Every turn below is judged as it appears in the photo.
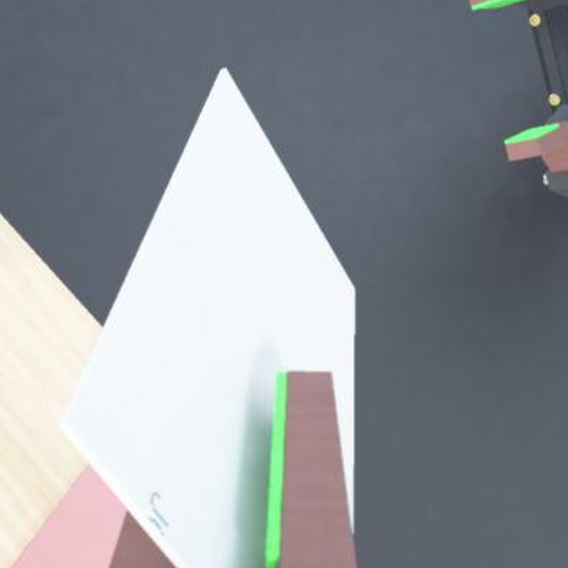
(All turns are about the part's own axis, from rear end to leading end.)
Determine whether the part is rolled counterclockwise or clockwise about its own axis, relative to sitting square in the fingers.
counterclockwise
